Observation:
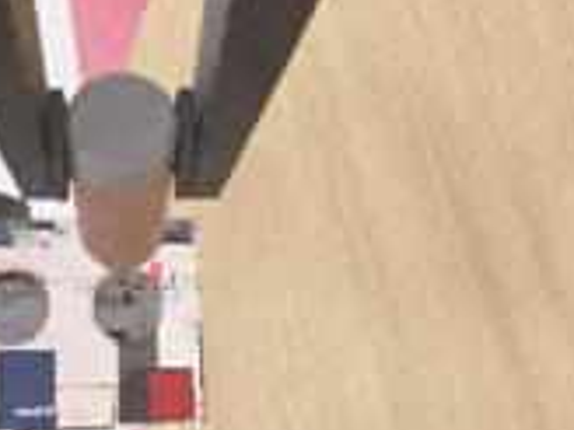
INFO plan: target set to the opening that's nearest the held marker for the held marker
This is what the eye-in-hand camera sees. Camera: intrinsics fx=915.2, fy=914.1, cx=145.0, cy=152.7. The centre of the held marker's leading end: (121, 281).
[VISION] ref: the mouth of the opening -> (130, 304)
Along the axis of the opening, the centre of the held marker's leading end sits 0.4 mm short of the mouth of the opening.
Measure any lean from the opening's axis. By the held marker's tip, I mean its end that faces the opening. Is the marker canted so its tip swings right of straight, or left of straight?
Right
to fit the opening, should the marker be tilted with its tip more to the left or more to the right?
left
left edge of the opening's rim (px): (92, 304)
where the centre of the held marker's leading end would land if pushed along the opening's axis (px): (121, 281)
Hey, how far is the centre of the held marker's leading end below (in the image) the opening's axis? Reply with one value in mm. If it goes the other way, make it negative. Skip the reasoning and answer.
-6
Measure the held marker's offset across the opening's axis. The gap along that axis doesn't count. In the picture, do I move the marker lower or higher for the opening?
Move it lower in the picture.
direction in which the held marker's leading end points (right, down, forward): [-0.02, 0.39, 0.92]
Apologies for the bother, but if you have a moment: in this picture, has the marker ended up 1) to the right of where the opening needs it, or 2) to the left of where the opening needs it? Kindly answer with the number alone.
2
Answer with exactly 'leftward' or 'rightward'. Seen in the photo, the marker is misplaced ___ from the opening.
leftward
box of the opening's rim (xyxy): [93, 267, 166, 342]
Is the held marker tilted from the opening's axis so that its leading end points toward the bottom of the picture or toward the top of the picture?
down
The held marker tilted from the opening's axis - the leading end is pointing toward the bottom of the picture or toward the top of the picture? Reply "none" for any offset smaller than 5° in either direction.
down
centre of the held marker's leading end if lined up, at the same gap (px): (130, 304)
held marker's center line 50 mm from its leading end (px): (121, 209)
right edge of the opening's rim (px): (166, 305)
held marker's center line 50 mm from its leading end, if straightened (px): (160, 258)
